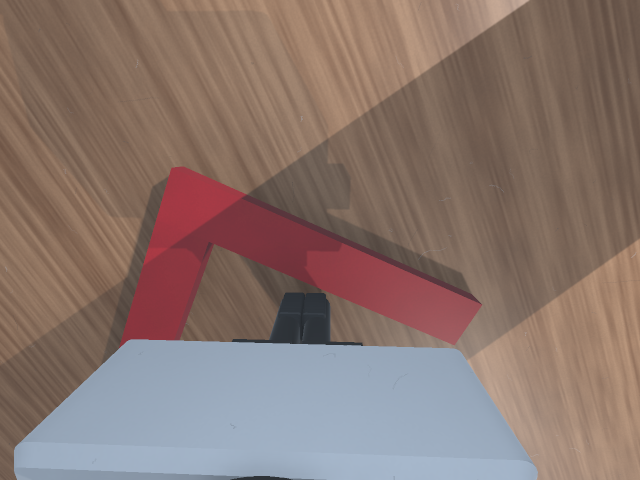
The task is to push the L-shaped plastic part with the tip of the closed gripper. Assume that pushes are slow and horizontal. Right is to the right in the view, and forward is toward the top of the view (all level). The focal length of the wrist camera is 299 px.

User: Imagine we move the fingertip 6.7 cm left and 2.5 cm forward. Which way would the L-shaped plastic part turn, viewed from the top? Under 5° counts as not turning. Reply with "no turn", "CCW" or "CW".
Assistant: no turn
